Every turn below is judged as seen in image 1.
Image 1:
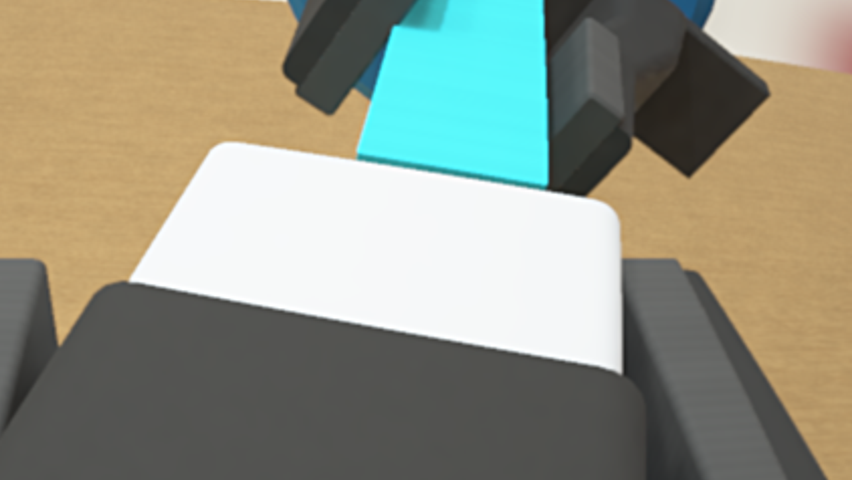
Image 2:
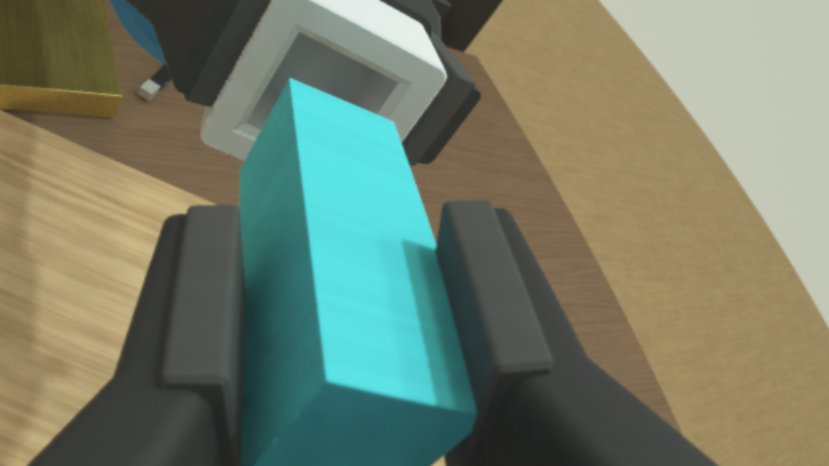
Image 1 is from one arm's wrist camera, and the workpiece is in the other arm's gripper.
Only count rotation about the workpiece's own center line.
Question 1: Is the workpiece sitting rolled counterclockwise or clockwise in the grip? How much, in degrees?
27° counterclockwise
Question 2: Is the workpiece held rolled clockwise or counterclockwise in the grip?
counterclockwise
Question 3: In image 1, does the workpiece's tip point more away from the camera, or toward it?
toward
